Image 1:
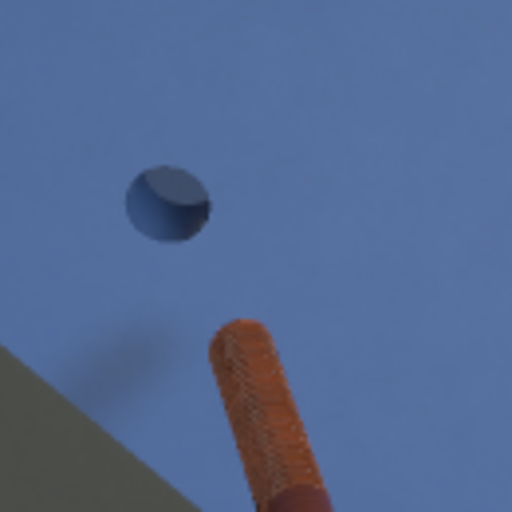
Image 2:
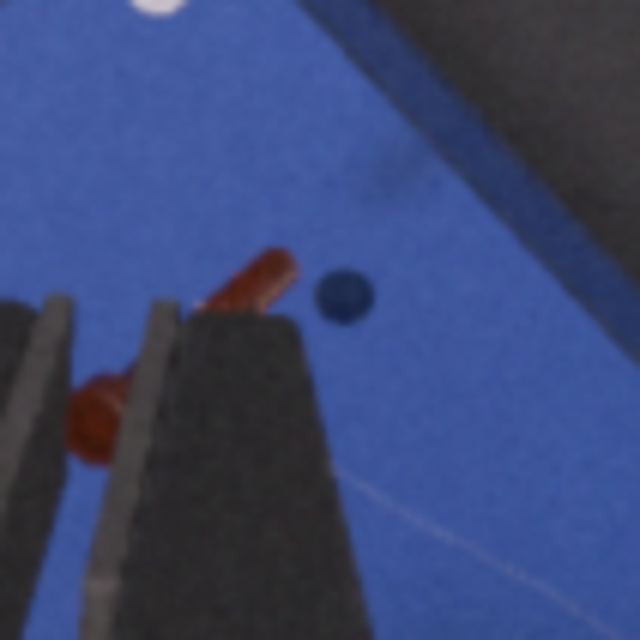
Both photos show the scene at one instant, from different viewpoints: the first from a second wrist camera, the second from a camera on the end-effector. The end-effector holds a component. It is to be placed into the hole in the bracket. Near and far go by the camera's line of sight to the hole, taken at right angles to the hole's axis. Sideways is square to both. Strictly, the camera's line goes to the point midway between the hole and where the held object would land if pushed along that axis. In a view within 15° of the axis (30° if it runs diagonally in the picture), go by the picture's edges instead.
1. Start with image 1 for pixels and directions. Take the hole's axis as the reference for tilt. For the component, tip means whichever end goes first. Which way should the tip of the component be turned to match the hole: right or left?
Right
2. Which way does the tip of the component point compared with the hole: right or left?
Left
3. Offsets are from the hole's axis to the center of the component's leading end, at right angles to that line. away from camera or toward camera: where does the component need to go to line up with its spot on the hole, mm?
toward camera, 2.2 mm
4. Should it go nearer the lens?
Yes
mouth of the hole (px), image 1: (167,204)
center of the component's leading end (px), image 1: (240,345)
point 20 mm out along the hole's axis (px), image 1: (55,453)
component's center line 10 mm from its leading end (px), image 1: (281,469)
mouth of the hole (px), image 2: (344,297)
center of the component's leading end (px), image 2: (279,267)
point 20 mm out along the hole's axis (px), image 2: (338,442)
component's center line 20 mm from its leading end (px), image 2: (134,394)
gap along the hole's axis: 5.4 mm
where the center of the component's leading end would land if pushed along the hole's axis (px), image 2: (282,234)
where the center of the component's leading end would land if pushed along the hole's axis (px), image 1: (262,283)
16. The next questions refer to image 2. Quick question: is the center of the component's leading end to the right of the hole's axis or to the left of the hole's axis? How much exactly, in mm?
left, 4.4 mm
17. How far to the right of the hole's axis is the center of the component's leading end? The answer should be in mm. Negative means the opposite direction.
-4.4
